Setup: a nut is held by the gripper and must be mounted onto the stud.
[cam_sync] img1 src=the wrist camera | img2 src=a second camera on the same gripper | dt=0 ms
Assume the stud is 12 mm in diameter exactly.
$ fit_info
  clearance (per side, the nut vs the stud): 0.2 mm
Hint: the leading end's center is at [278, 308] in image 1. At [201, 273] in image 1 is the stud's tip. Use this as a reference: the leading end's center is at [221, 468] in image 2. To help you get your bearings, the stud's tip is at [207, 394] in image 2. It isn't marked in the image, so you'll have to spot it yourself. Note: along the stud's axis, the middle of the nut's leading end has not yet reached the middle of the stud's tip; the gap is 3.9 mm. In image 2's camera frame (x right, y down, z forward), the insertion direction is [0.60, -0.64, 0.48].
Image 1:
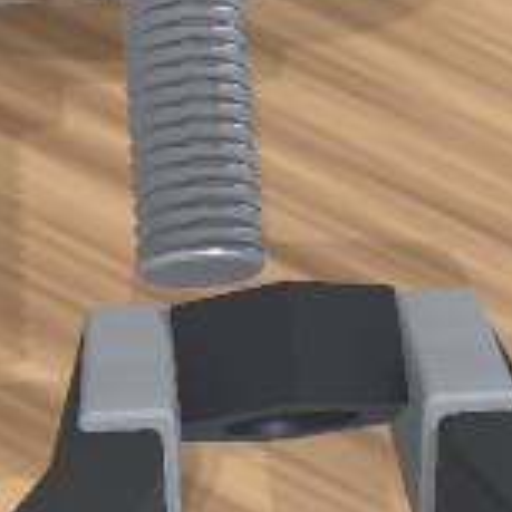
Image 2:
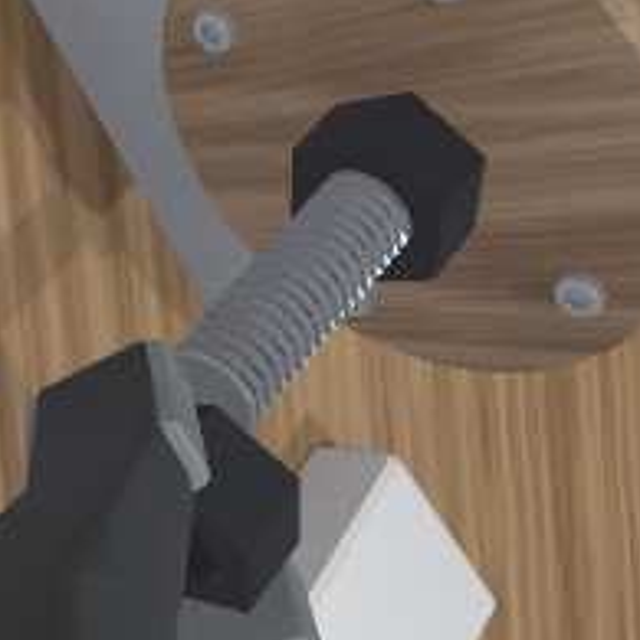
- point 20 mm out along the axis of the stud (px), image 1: [216, 498]
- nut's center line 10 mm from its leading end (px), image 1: [291, 421]
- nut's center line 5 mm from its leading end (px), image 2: [194, 502]
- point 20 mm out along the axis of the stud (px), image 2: [88, 530]
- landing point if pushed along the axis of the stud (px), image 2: [242, 442]
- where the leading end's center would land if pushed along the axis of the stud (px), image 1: [275, 266]

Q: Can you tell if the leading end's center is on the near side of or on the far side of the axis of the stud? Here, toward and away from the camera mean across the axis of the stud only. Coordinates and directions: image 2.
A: far side

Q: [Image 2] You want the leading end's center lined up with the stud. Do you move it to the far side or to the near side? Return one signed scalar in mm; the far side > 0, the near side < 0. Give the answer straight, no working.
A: -3.0

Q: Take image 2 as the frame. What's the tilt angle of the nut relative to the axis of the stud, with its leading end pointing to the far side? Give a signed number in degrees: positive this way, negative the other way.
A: -1
